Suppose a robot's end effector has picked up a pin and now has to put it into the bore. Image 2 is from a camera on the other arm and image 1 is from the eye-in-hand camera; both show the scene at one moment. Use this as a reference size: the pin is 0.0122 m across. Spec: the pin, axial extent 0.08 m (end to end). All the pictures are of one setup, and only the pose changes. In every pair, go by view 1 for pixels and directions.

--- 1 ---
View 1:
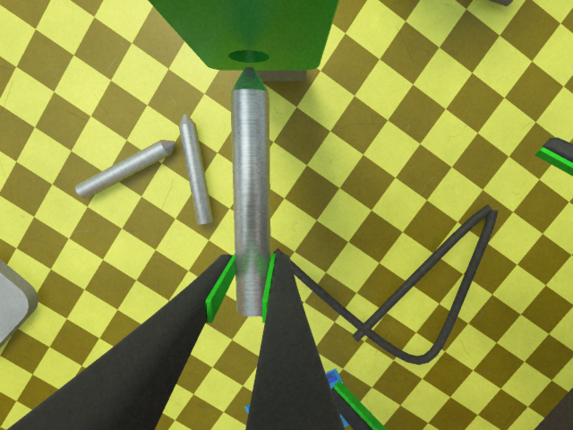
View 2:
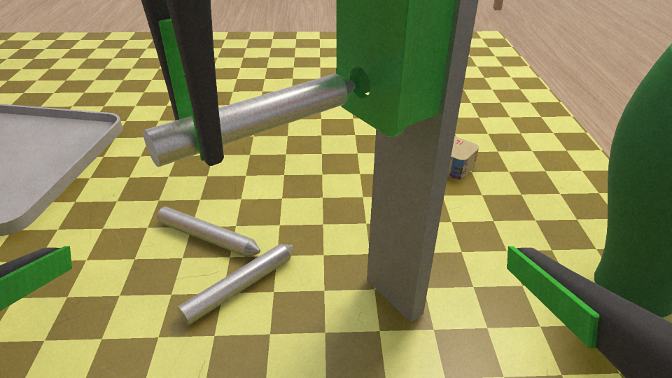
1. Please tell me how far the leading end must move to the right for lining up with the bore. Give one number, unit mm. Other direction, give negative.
0
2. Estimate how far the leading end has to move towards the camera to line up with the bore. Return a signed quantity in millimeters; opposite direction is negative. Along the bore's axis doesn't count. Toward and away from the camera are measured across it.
0
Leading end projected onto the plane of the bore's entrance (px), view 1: (249, 56)

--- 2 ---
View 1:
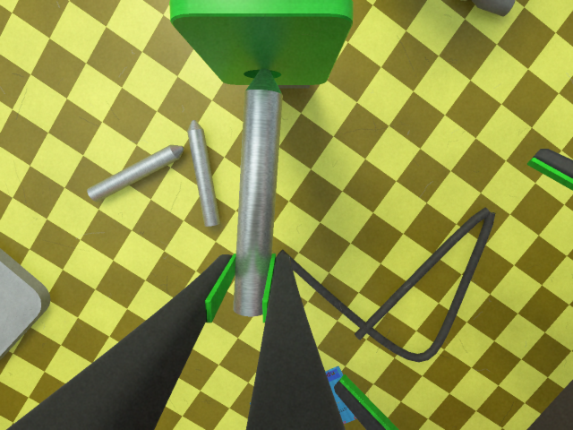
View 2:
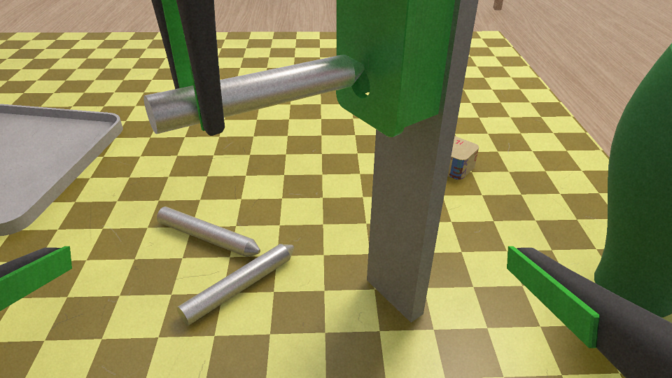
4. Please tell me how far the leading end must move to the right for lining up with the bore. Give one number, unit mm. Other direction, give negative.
-1
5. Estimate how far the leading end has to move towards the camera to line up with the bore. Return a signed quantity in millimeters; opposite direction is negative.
-7
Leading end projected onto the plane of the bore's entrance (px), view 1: (265, 69)

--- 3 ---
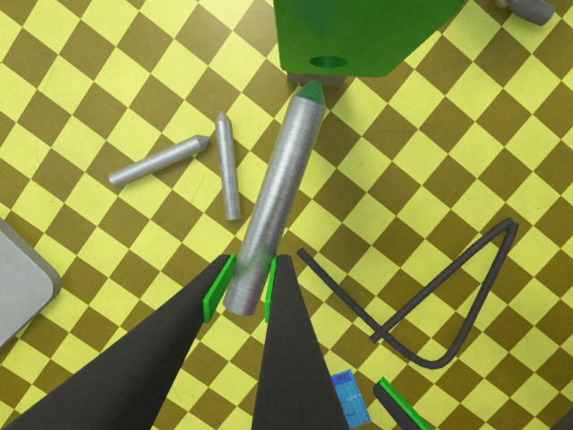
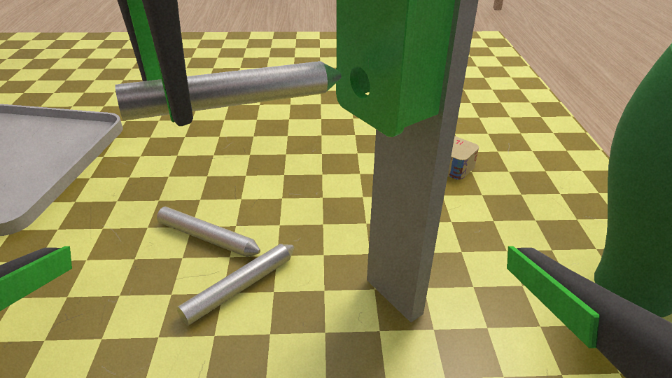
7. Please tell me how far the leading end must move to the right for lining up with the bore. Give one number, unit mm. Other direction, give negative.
4
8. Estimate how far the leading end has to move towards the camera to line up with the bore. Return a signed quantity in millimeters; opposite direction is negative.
-4
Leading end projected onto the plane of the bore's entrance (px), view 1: (317, 58)

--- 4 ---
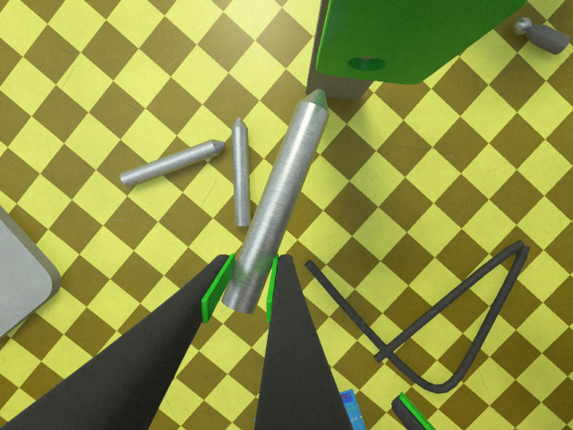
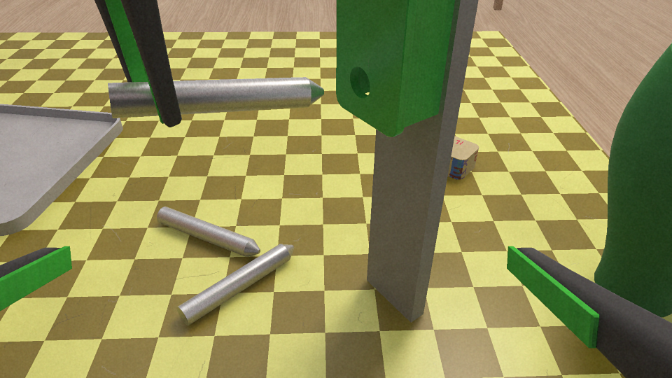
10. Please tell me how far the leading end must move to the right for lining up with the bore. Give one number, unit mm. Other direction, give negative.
14
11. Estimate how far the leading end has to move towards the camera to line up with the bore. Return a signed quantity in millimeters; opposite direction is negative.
5
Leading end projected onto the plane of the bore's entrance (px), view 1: (323, 66)

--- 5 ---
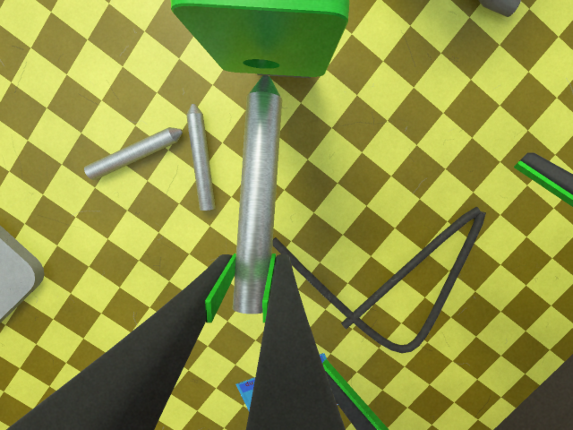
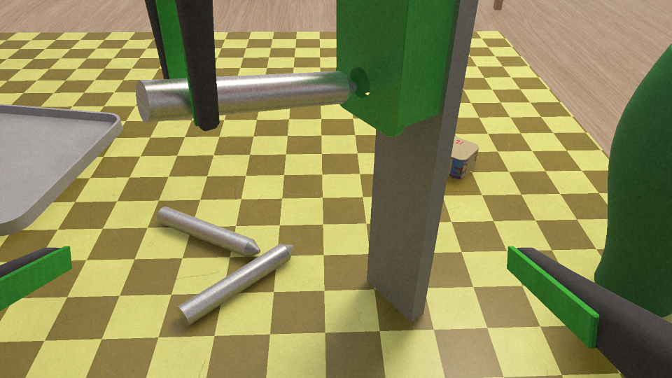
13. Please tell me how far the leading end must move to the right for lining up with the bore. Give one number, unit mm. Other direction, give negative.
-2
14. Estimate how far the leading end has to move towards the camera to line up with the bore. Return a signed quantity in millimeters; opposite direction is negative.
0
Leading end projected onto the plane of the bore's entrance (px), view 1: (266, 64)
